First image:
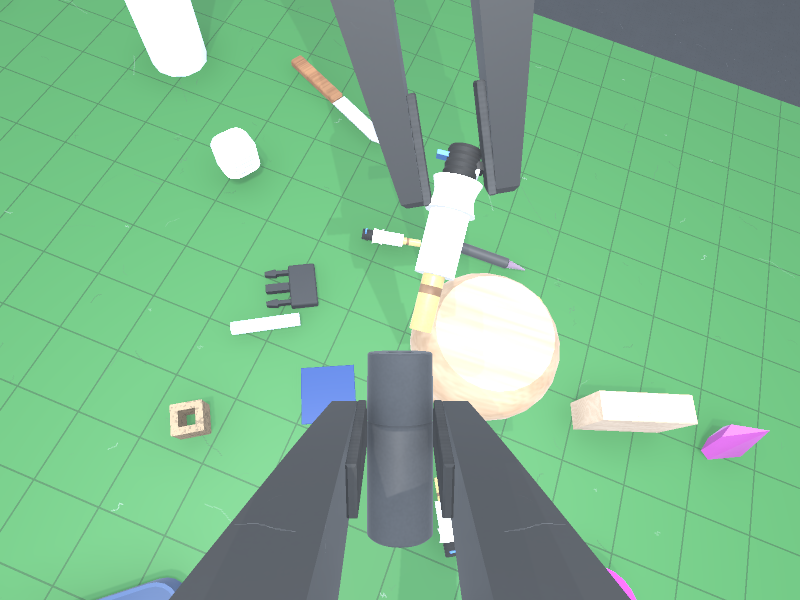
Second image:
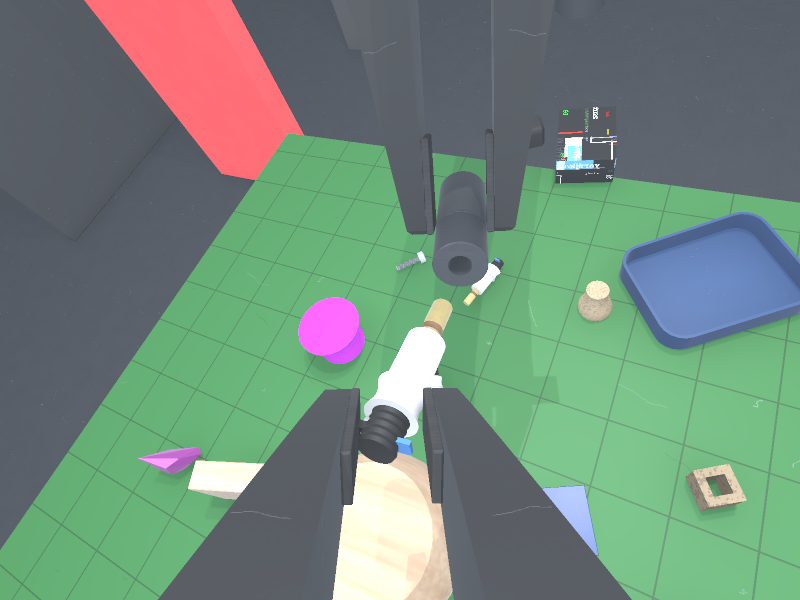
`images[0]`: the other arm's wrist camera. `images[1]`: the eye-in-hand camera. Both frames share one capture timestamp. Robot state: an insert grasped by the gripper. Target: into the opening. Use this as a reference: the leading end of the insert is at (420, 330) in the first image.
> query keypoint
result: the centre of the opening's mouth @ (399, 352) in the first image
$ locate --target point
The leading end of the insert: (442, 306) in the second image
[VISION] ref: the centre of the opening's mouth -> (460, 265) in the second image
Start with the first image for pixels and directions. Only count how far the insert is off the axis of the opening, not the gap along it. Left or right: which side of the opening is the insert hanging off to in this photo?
right

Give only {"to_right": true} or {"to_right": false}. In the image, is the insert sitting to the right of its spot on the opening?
{"to_right": true}

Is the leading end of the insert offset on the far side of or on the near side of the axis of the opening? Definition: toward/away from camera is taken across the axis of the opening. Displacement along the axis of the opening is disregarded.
far side

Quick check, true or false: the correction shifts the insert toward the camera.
True

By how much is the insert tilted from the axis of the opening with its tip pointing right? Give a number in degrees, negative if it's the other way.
-14

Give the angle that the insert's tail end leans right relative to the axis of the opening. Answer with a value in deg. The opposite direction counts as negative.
+14
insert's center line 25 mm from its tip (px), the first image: (441, 247)
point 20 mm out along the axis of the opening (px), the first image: (399, 277)
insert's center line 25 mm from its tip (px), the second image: (416, 362)
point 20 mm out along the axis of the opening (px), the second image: (458, 308)
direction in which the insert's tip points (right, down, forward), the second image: [0.36, -0.62, 0.70]
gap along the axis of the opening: 5.5 mm
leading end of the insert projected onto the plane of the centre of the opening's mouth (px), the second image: (443, 295)
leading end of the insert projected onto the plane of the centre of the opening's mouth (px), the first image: (420, 349)
